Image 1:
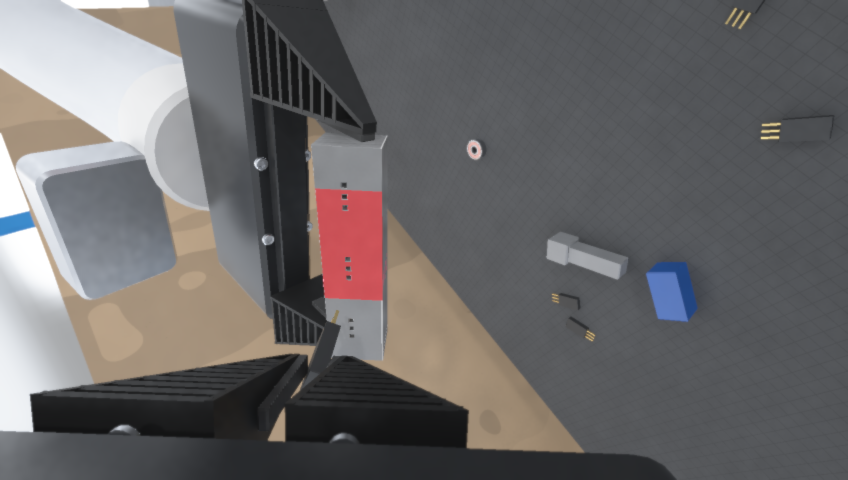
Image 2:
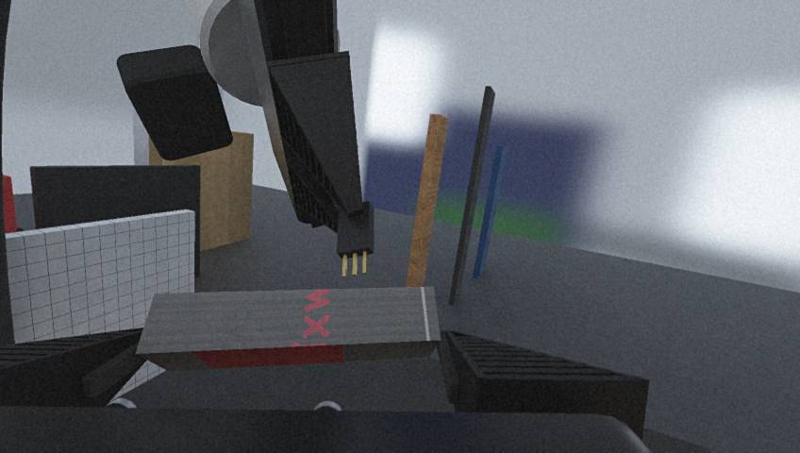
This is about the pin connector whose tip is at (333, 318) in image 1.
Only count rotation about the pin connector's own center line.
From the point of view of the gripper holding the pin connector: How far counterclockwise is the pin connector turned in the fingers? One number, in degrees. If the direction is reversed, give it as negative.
-23

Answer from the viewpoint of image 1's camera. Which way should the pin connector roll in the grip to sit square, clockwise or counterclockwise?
Counterclockwise
